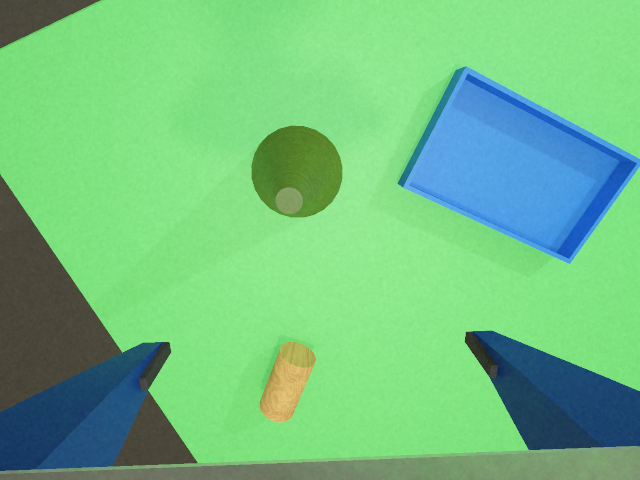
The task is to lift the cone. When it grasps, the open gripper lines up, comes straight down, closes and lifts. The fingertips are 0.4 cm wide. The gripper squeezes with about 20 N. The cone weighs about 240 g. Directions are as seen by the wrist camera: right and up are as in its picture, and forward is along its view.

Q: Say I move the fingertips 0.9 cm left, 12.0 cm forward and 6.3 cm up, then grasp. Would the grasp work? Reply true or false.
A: true

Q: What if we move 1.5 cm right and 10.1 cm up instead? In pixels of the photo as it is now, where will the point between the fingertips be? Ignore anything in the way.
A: (365, 31)

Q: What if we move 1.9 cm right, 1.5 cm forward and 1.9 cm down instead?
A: (369, 381)

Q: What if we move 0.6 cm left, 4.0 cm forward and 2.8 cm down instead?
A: (306, 378)

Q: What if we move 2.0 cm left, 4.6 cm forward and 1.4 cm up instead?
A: (275, 281)

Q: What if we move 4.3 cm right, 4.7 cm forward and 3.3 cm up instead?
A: (412, 240)

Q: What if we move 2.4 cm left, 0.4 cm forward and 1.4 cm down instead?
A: (249, 378)

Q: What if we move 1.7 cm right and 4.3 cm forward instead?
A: (356, 313)

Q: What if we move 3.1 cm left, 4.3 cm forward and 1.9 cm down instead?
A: (249, 356)
